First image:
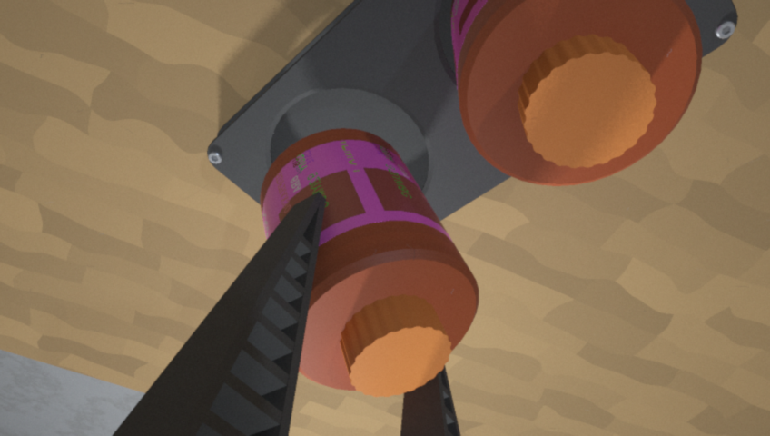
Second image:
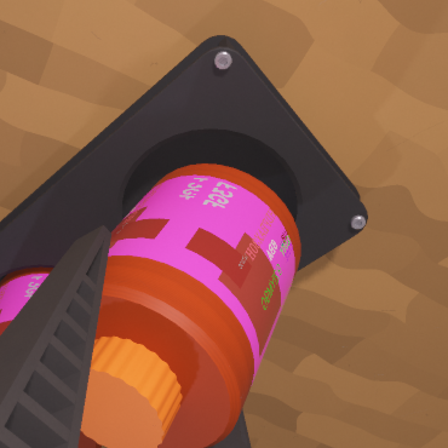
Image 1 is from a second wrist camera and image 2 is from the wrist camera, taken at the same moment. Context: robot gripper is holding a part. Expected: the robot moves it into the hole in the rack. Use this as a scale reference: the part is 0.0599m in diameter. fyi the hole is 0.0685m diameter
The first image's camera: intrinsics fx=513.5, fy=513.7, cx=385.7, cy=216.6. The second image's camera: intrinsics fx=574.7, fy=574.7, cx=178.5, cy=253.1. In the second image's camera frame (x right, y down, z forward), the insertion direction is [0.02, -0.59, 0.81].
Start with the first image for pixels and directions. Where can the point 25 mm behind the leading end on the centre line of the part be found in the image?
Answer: (350, 230)
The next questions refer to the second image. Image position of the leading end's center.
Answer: (219, 237)
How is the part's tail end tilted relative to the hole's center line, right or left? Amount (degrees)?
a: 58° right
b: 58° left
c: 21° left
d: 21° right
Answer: c
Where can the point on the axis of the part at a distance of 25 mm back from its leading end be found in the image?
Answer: (195, 276)
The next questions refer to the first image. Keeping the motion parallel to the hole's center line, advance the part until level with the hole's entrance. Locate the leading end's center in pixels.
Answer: (341, 168)
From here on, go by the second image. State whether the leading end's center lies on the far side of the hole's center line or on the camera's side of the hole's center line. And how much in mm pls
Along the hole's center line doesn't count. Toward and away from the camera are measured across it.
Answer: 2.0 mm to the camera's side
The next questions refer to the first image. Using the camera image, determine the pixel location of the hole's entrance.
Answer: (349, 164)
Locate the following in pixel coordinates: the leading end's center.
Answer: (335, 192)
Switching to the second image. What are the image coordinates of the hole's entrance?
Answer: (209, 215)
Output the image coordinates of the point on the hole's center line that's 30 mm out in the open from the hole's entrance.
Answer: (210, 261)
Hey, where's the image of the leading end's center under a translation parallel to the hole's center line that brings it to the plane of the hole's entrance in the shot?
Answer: (218, 210)
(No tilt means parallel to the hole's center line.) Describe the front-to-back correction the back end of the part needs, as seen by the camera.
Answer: Leaning away from the camera
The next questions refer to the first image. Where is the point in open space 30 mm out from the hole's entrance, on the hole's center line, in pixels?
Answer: (339, 205)
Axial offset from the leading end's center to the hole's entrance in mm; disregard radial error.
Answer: 18.2 mm
